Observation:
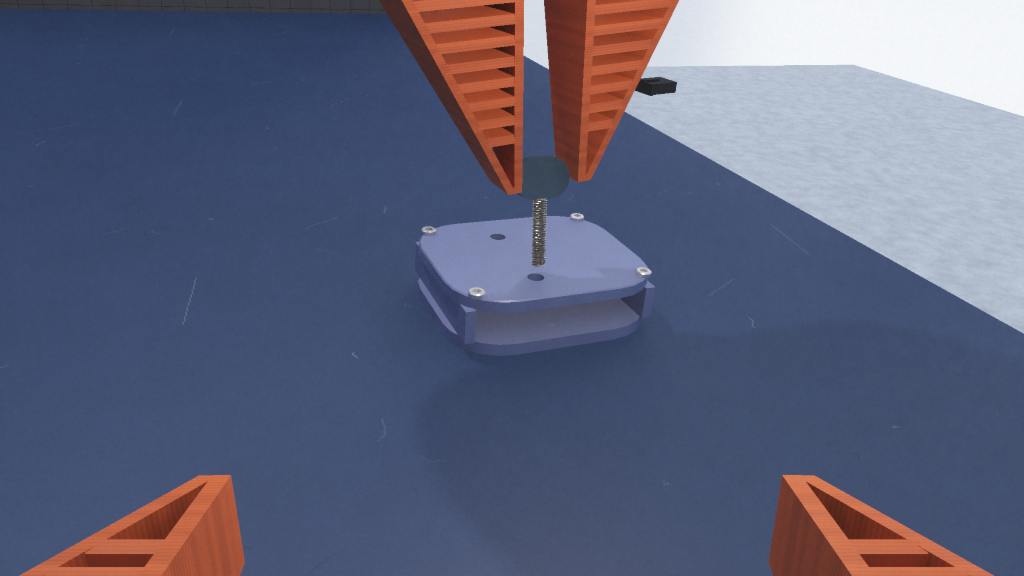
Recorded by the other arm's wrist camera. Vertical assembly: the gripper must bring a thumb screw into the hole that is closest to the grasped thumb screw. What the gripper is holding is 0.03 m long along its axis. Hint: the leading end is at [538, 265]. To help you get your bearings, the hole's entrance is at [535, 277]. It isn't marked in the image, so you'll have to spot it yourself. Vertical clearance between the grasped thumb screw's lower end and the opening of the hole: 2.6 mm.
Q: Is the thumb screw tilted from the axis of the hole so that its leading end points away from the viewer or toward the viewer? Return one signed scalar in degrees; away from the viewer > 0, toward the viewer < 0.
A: -11
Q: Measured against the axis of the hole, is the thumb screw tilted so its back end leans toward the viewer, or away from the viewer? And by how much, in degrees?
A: 11° away
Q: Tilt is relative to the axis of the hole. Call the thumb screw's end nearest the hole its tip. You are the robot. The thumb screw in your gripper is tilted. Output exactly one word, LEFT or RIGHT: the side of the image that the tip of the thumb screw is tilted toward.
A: RIGHT
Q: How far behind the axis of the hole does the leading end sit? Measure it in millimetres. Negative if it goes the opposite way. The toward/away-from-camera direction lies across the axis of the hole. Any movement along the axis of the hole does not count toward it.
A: +2.4
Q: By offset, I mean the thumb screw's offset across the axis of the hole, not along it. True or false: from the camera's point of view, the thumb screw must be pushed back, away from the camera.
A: False
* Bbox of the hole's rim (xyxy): [527, 273, 544, 280]
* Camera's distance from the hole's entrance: 22.1 cm
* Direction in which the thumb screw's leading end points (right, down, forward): [-0.01, 0.96, 0.28]
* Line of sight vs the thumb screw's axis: 76°
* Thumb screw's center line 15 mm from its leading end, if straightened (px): [543, 214]
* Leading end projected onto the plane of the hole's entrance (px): [537, 273]
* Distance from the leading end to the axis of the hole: 2.4 mm
